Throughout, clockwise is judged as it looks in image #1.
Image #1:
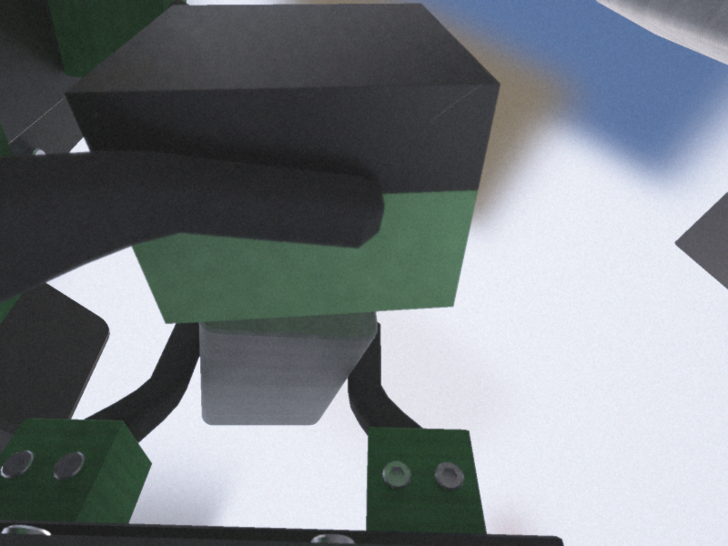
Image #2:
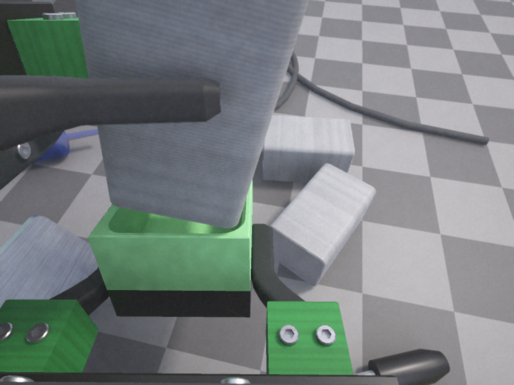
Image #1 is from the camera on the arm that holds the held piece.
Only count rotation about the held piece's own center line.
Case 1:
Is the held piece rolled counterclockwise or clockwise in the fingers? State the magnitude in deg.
Counterclockwise, 6°
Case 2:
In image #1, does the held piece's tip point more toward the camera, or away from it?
Toward
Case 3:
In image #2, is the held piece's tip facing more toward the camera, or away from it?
Away
